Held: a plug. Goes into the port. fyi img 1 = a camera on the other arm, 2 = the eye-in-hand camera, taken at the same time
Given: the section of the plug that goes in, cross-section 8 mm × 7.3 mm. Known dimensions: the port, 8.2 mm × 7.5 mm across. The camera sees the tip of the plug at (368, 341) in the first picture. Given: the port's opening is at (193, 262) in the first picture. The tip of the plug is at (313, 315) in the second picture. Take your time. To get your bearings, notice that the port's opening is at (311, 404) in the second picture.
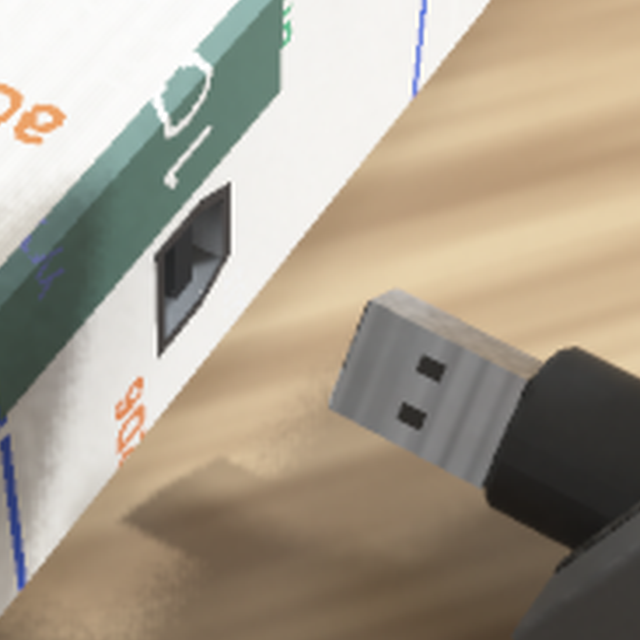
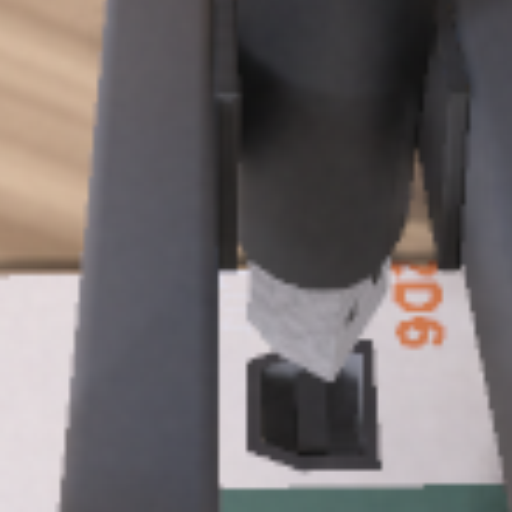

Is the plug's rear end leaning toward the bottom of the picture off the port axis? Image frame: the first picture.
yes

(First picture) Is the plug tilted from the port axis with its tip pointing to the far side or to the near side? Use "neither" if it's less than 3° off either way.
neither

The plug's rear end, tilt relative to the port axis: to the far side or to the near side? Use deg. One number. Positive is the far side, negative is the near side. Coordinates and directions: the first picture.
0

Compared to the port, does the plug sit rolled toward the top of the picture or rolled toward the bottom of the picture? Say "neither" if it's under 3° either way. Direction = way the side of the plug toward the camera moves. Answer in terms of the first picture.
up
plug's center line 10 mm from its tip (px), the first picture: (499, 409)
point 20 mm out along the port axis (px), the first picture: (454, 379)
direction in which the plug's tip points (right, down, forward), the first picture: [-0.84, -0.48, 0.27]
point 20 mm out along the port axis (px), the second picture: (311, 267)
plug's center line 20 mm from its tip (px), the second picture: (325, 146)
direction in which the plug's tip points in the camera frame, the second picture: [0.00, 0.69, 0.72]
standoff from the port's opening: 1.36 cm
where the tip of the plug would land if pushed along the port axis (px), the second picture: (312, 405)
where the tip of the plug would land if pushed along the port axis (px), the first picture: (192, 263)
